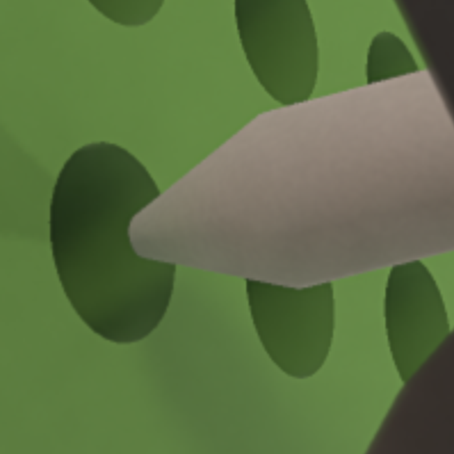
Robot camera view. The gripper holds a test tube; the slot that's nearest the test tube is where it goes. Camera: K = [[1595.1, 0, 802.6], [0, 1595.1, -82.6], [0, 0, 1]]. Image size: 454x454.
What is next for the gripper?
It's lined up and straight, so slide it straight in.
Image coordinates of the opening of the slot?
(116, 241)
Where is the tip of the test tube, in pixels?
(142, 235)
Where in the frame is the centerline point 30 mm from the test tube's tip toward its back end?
(424, 163)
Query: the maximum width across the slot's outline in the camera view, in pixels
203 px
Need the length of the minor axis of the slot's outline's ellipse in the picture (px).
121 px
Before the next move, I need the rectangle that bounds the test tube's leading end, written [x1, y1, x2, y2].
[129, 214, 155, 257]
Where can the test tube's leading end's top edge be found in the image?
(138, 214)
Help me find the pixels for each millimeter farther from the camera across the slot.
6.1
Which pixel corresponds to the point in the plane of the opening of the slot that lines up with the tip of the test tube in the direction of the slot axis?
(113, 243)
